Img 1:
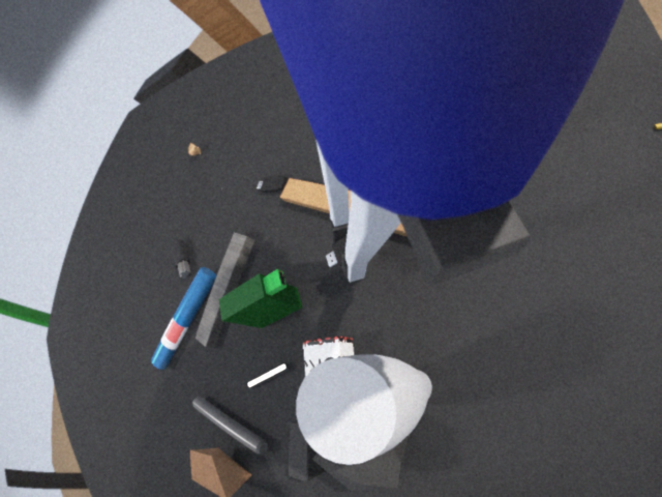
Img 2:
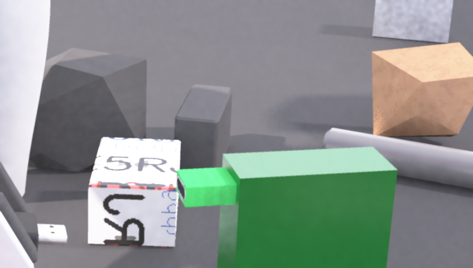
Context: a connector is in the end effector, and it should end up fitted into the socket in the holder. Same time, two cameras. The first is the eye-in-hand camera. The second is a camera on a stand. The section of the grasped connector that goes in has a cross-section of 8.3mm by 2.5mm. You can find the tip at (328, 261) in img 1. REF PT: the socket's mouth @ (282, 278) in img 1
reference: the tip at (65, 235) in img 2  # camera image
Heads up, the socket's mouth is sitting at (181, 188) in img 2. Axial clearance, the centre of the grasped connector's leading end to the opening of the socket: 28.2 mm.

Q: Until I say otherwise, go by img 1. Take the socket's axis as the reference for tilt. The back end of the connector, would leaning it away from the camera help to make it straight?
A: Yes
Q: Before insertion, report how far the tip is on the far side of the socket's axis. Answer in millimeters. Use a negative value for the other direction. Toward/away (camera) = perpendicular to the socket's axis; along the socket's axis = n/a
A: 9.1
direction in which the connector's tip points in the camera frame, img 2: [0.96, 0.08, 0.26]
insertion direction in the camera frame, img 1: [-0.82, 0.48, 0.32]
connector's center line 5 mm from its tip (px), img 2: (44, 234)
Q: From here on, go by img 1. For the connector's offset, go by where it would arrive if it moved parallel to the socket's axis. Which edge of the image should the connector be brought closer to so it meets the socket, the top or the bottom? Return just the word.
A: top
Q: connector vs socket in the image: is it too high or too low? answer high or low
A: low
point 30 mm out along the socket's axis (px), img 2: (57, 195)
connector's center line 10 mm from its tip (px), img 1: (341, 253)
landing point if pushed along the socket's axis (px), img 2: (179, 227)
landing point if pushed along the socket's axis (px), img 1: (292, 281)
